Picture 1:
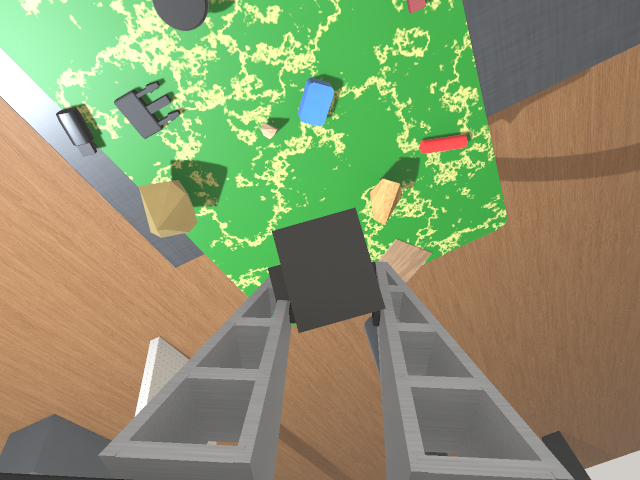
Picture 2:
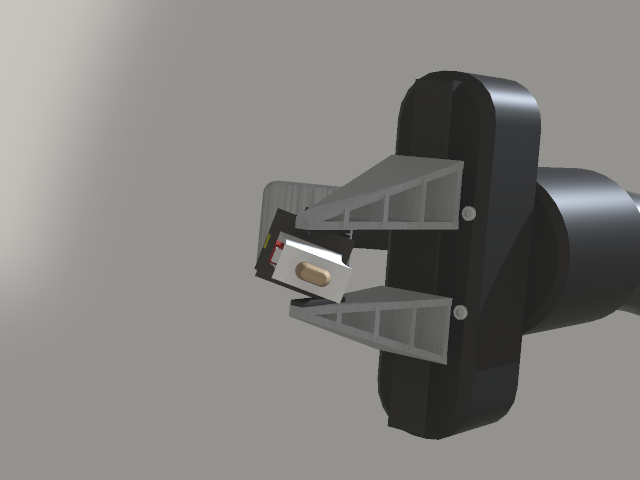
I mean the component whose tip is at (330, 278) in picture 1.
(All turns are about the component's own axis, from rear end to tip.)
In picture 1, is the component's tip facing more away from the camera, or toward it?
Away
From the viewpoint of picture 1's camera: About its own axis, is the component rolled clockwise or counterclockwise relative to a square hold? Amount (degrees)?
Counterclockwise, 17°
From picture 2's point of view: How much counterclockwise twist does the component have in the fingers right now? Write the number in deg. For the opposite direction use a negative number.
-17
